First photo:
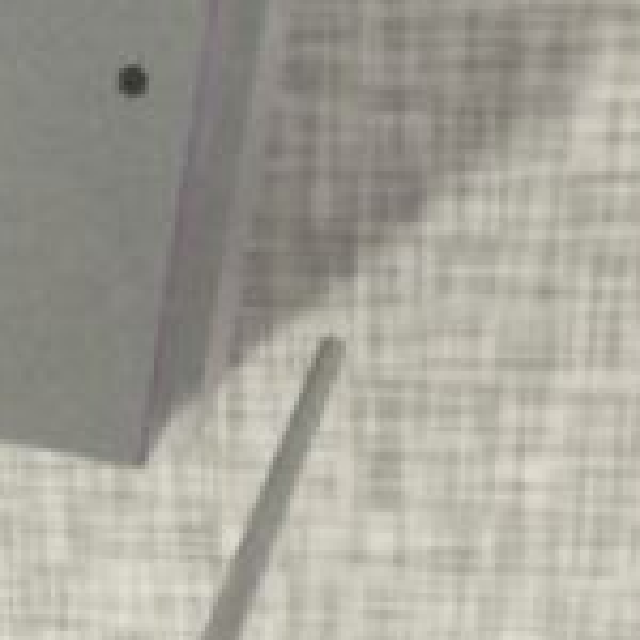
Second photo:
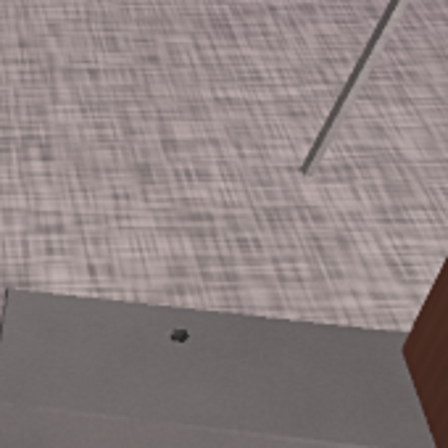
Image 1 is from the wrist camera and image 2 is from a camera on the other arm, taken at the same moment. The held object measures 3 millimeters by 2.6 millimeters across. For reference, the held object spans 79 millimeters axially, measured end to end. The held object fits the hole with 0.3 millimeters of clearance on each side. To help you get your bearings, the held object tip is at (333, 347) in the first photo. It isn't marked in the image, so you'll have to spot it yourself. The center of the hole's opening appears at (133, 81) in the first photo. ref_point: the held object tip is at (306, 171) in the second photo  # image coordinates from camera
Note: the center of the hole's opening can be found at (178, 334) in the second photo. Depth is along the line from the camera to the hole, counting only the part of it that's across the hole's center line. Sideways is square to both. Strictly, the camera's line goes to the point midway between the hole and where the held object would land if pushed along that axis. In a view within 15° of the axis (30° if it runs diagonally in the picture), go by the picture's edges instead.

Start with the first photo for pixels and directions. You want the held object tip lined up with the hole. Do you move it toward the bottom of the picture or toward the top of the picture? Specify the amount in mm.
up, 25 mm

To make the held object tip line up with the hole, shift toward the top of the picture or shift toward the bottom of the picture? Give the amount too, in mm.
up, 25 mm

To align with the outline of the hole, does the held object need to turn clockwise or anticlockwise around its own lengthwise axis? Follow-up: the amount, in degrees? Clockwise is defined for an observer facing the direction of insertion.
Can't tell exactly from this view: somewhere between 24 degrees clockwise and 14 degrees anticlockwise. I'd look again from closer, or from another side.

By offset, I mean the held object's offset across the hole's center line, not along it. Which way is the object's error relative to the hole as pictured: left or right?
Right

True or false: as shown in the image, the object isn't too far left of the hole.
True

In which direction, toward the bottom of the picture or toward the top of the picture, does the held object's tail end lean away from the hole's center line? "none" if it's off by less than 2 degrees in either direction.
down

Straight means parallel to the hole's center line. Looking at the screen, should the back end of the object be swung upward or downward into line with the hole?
upward

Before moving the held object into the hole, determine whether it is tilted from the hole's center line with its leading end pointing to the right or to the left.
right

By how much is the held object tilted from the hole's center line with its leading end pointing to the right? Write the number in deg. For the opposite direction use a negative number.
5
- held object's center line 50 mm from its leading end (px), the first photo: (240, 587)
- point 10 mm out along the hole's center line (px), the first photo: (116, 92)
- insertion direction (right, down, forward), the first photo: [0.16, -0.40, 0.90]
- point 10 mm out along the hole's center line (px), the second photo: (187, 294)
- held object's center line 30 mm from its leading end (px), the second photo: (379, 38)
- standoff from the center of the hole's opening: 18 mm
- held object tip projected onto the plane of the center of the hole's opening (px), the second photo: (284, 245)
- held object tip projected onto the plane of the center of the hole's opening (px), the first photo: (344, 306)

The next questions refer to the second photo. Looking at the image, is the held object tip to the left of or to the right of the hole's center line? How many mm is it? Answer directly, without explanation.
right, 15 mm
